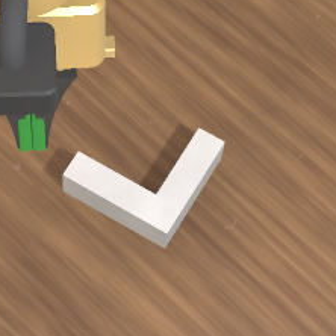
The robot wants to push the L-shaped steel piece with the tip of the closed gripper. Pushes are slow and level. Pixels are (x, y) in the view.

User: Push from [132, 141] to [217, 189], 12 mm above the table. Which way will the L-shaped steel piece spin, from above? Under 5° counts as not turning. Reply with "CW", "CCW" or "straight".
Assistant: CW
